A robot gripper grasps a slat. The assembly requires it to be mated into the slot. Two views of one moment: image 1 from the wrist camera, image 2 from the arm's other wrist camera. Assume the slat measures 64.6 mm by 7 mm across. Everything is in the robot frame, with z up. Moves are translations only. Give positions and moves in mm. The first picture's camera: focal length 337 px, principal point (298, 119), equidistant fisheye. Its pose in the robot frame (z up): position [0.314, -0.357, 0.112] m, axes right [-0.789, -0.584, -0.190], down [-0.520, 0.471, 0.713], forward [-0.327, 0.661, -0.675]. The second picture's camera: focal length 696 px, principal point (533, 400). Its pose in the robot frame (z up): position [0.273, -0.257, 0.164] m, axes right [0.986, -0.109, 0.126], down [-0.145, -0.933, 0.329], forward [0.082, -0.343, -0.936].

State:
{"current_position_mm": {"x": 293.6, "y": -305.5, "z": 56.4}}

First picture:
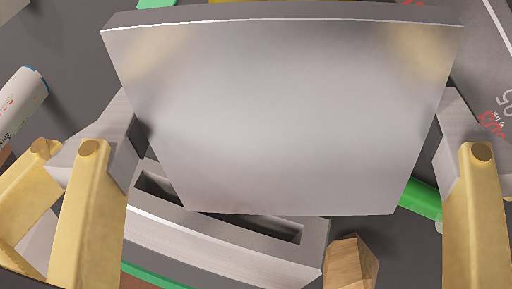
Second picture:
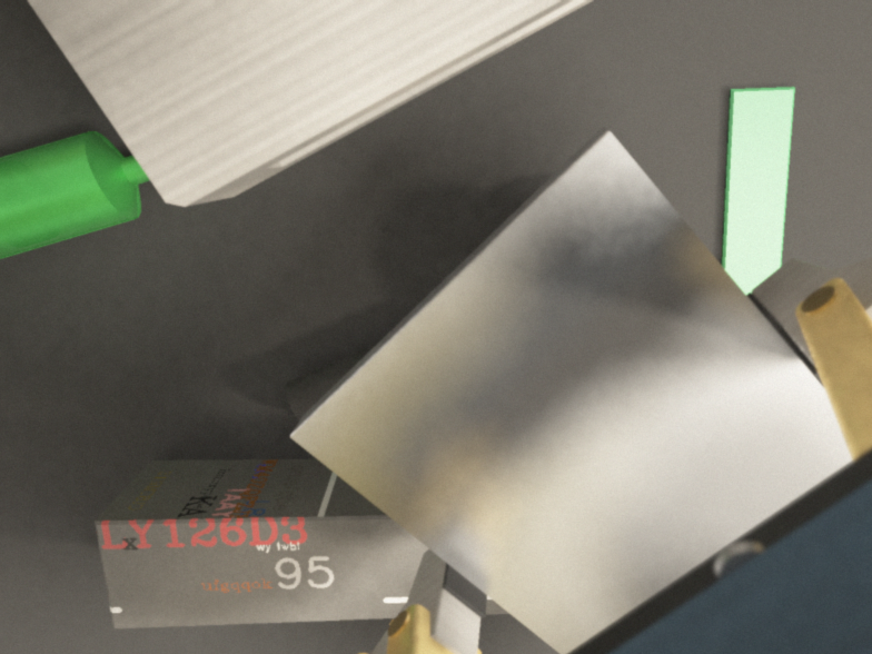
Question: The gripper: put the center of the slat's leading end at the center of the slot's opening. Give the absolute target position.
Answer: {"x": 305.7, "y": -274.8, "z": 53.8}
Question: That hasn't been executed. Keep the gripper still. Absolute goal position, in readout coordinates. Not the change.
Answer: {"x": 293.6, "y": -305.5, "z": 56.4}
